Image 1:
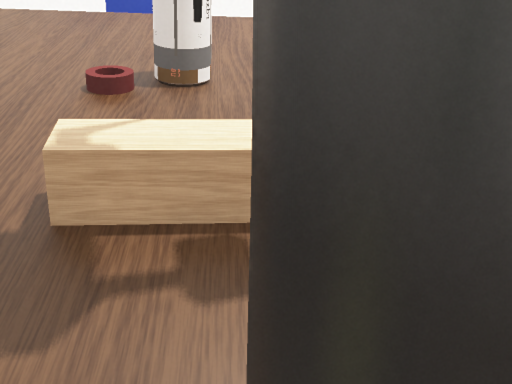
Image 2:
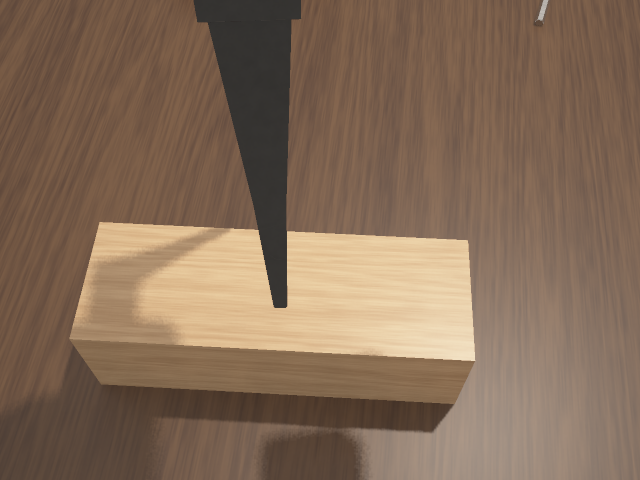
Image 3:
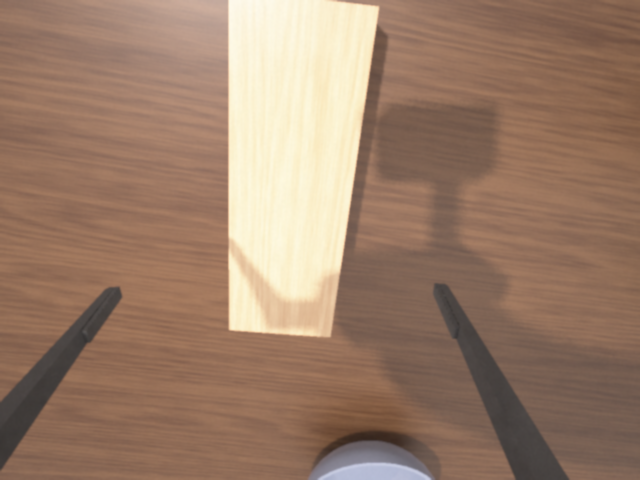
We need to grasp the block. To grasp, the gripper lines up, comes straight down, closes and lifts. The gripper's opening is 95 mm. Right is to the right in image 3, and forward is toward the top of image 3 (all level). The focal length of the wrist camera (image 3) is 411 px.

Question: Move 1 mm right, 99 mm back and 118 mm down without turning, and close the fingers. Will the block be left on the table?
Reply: Yes.
